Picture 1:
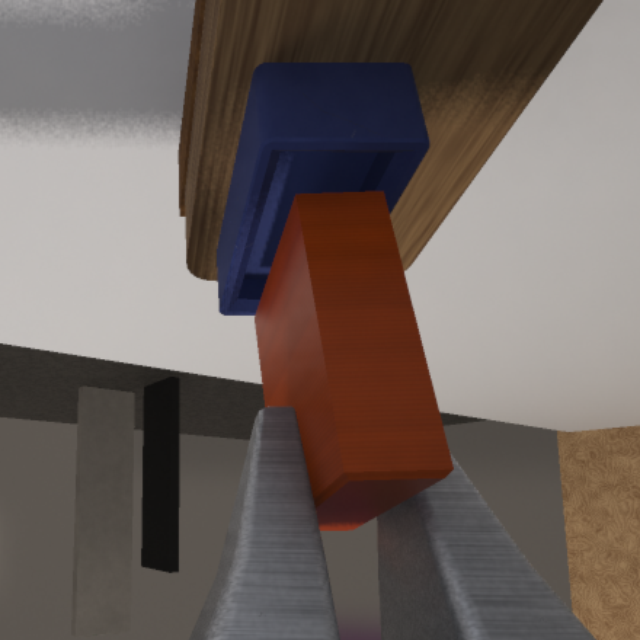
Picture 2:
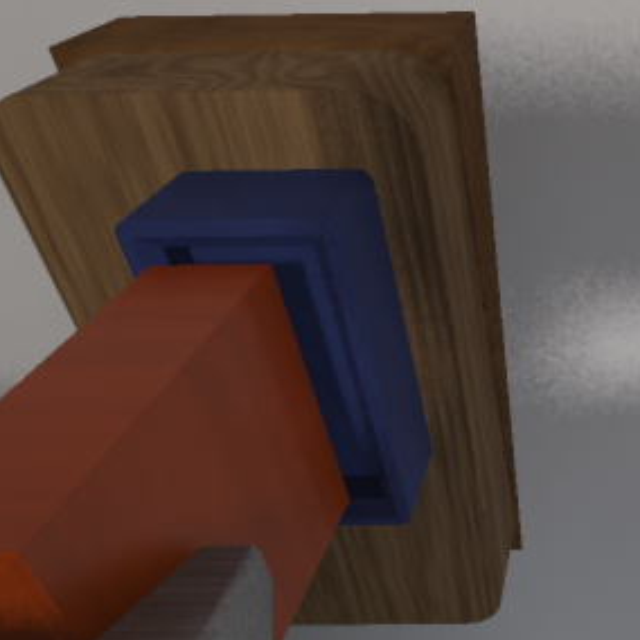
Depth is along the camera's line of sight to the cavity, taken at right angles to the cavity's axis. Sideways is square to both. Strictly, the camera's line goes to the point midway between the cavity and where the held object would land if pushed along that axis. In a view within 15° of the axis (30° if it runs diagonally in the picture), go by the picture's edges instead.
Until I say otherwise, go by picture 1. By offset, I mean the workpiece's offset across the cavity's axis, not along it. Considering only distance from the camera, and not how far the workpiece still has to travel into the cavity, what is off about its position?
It is too far from the camera

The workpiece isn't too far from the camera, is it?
Yes, it is.

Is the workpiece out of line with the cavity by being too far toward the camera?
No

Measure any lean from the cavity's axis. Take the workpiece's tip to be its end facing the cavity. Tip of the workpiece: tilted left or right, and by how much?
Left by 2.3°
